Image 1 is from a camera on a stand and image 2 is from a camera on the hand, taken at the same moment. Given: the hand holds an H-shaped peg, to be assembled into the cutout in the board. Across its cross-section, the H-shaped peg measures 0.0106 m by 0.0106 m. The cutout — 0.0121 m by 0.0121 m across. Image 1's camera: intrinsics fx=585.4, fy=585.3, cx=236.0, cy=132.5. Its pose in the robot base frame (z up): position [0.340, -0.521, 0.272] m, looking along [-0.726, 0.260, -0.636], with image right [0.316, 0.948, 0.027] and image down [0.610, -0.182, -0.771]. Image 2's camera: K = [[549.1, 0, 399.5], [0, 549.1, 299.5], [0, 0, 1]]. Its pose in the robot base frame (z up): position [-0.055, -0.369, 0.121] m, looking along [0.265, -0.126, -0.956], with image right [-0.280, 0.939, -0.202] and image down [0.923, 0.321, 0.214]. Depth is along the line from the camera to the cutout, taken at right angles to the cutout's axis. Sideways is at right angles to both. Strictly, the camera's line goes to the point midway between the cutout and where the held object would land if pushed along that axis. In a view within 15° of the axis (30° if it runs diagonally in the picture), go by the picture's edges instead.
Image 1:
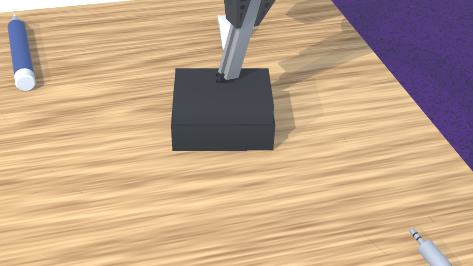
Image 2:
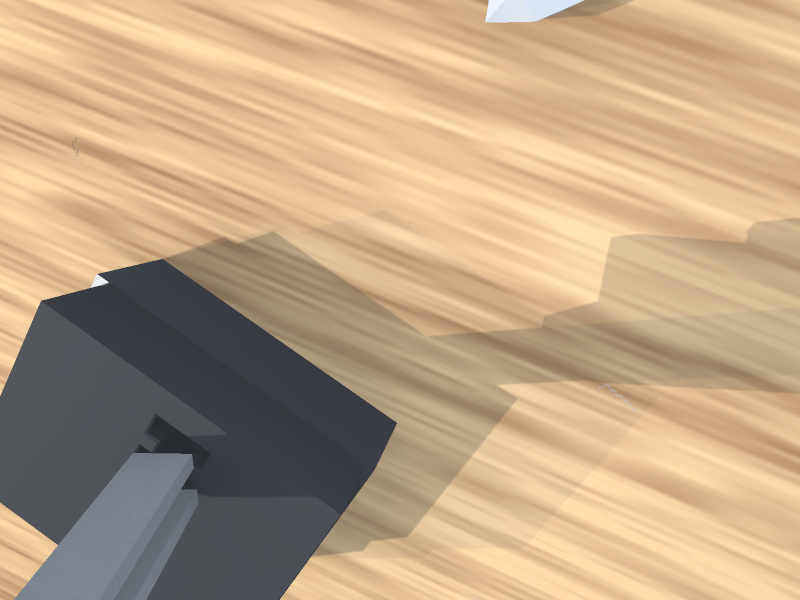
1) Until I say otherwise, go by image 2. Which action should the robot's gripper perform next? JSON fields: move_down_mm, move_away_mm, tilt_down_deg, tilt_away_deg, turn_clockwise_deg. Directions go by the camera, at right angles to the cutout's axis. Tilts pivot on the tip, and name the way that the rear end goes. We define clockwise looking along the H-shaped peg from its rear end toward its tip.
{"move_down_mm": -2.3, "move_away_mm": -0.4, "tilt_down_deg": -12, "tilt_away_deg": 4, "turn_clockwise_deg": 32}
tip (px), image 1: (228, 75)
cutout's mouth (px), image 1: (224, 77)
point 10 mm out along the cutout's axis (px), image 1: (225, 65)
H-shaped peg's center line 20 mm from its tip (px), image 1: (234, 51)
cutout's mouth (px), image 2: (169, 458)
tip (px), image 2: (168, 475)
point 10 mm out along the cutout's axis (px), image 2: (133, 487)
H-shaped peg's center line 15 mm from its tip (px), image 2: (128, 535)
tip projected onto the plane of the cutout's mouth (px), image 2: (175, 469)
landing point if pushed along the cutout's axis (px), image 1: (228, 78)
